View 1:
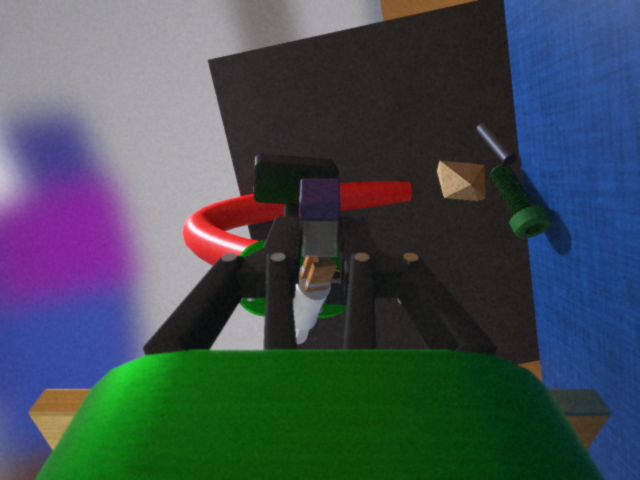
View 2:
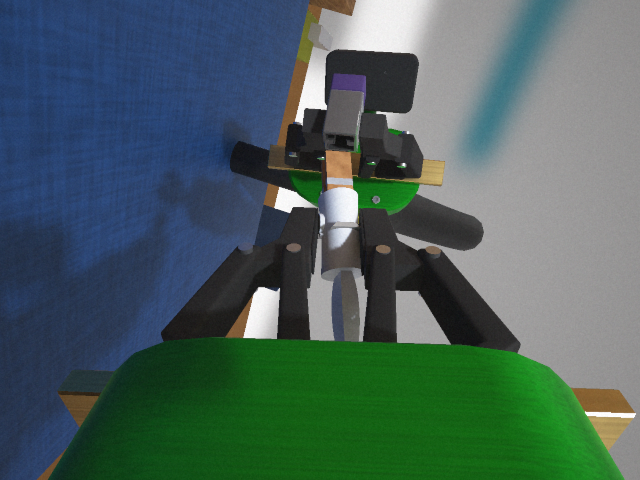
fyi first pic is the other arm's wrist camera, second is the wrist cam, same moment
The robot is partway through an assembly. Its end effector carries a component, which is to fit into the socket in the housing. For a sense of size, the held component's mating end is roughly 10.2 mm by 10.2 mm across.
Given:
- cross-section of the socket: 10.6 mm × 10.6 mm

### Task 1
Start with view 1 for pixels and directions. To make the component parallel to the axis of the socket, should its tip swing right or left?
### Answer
Left
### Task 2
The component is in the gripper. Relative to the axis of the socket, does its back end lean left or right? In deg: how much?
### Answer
Left, 12.0°
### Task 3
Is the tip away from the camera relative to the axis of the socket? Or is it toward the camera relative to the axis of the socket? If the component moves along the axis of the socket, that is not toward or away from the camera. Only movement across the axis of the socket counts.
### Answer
Toward
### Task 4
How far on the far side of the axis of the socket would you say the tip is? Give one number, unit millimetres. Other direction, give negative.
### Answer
-1.0
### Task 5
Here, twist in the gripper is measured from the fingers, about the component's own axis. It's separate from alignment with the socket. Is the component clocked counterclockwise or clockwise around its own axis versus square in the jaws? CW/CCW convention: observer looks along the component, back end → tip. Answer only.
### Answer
Clockwise
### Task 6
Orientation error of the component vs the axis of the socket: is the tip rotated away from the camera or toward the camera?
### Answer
Toward
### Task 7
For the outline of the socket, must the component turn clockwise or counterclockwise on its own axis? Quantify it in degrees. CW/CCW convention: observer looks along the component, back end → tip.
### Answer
Counterclockwise, 16.0°
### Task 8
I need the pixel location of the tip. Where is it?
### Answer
[322, 257]
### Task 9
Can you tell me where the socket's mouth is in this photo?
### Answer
[319, 244]
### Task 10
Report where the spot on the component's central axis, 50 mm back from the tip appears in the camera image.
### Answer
[302, 312]
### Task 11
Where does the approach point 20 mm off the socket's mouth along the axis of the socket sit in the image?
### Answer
[319, 274]
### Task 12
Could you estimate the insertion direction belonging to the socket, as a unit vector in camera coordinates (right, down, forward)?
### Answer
[0.00, -0.69, -0.73]
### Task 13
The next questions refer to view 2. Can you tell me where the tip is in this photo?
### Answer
[335, 157]
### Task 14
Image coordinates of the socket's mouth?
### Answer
[340, 142]
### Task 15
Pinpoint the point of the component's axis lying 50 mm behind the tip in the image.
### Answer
[342, 274]
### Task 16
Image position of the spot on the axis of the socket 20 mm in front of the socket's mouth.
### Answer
[332, 186]
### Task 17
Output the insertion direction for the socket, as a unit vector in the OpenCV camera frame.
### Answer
[0.16, -0.95, 0.26]
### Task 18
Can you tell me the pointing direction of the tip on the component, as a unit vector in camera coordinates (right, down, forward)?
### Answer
[-0.04, -0.94, 0.35]
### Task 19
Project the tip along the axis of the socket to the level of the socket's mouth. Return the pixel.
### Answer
[337, 143]
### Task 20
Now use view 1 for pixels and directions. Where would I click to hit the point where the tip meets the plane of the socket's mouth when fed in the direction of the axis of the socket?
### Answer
[322, 246]
